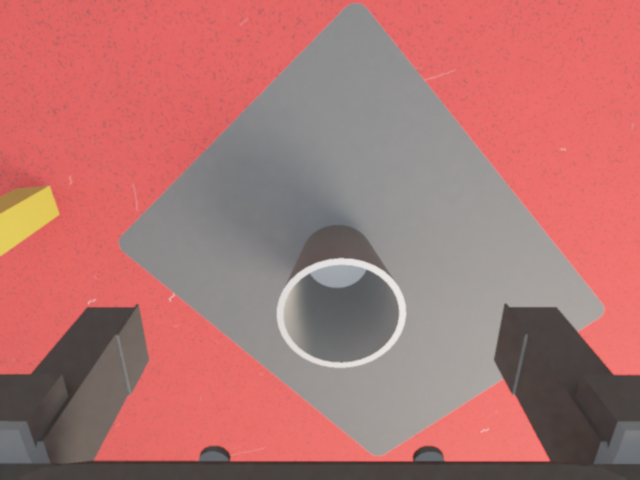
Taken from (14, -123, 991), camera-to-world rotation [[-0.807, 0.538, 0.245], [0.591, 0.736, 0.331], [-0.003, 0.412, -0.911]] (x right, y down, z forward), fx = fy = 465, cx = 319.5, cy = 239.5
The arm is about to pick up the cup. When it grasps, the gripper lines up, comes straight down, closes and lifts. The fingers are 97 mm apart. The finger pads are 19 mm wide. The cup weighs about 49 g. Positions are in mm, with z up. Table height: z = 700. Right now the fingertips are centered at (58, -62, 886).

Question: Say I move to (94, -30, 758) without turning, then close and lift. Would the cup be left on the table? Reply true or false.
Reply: true

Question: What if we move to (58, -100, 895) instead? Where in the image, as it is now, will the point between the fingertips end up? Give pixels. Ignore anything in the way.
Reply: (222, 244)

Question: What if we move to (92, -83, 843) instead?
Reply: (213, 268)

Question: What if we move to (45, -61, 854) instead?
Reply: (357, 257)

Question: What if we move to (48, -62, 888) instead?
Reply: (353, 317)
